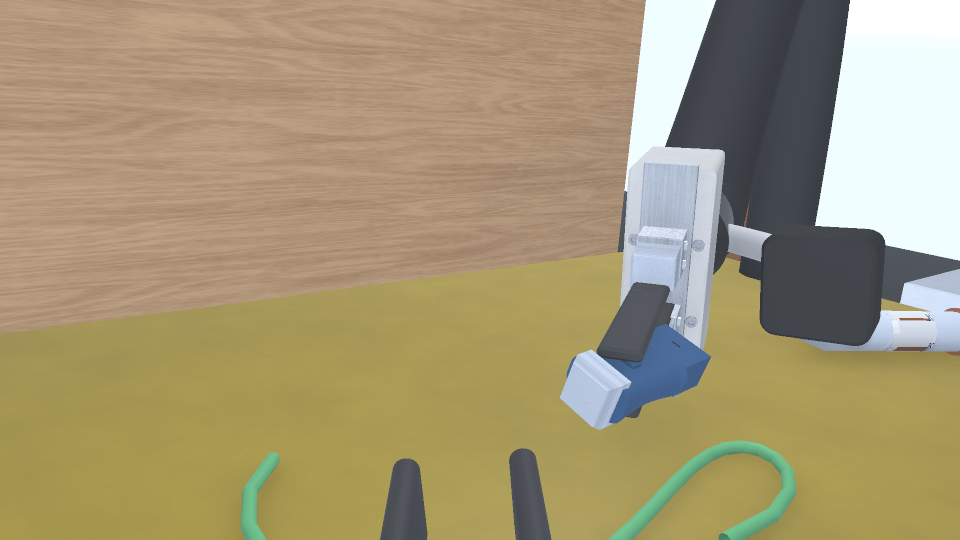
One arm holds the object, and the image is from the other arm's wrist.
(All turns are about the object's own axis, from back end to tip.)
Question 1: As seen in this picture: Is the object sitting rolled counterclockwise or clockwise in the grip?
Clockwise
